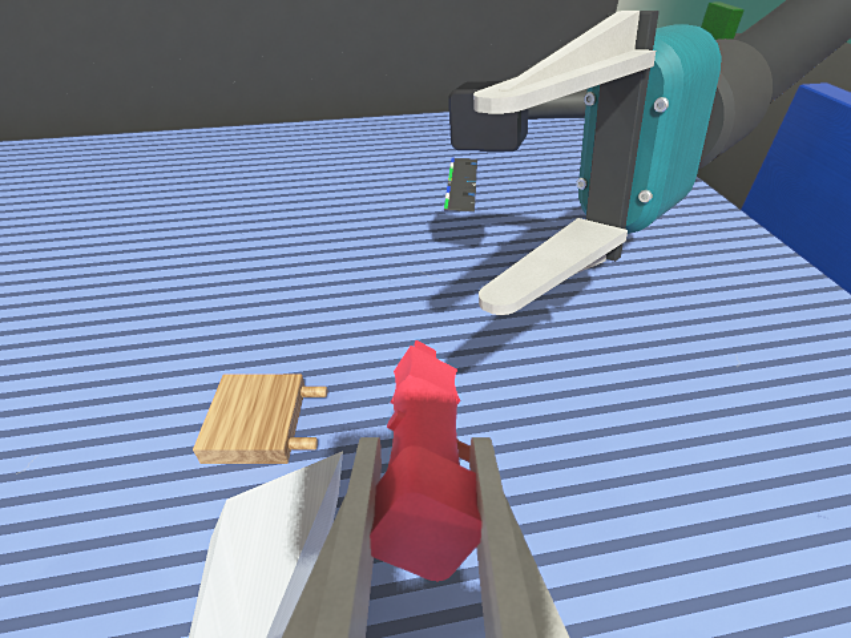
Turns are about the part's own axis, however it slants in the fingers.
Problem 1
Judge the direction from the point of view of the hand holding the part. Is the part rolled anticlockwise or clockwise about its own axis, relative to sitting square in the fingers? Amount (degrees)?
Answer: Clockwise, 31°
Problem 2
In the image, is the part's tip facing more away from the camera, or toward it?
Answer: Away
